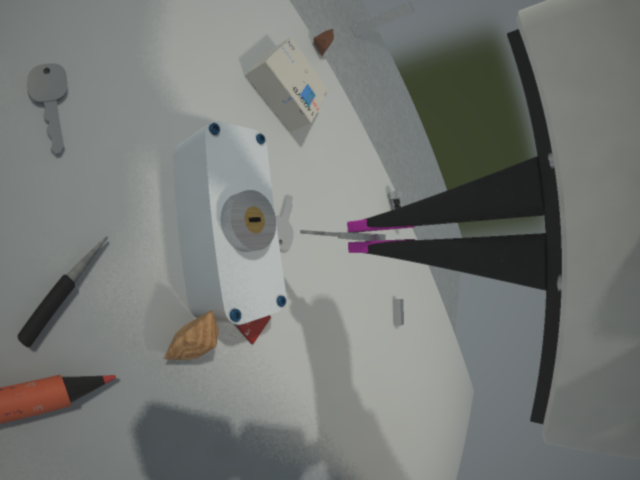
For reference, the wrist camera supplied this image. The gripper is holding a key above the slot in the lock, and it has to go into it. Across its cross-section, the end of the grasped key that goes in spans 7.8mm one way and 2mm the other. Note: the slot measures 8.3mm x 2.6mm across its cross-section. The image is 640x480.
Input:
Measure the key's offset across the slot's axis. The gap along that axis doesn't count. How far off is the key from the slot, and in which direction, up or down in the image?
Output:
11 mm down

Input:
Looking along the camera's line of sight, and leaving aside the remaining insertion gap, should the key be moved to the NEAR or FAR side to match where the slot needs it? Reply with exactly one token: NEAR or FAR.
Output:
NEAR

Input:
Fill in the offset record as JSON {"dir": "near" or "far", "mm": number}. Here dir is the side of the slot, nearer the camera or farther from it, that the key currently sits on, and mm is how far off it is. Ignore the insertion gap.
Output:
{"dir": "far", "mm": 31}

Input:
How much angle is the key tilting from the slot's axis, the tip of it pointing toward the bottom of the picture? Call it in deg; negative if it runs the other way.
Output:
-11.0

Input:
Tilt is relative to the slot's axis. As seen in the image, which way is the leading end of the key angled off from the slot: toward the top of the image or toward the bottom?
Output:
top

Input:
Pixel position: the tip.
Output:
(301, 231)

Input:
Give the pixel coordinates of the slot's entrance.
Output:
(254, 219)

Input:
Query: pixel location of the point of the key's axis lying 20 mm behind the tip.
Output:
(330, 233)

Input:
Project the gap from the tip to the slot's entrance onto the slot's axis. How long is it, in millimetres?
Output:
3 mm

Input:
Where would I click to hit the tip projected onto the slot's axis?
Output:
(259, 218)

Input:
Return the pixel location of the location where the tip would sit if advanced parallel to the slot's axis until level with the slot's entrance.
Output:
(297, 232)
